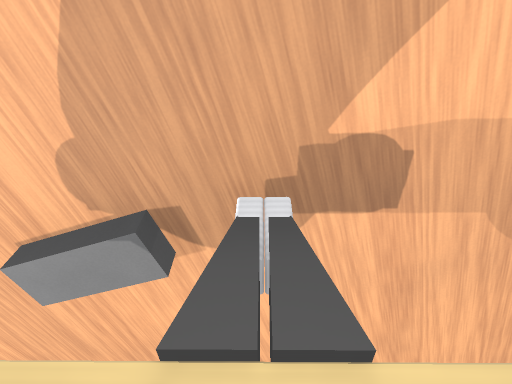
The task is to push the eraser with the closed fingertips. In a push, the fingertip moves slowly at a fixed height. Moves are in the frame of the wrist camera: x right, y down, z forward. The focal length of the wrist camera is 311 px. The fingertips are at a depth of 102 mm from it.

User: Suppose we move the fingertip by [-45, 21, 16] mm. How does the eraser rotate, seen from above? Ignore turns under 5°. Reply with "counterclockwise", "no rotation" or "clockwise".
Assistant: clockwise

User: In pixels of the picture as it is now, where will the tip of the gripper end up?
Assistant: [142, 267]
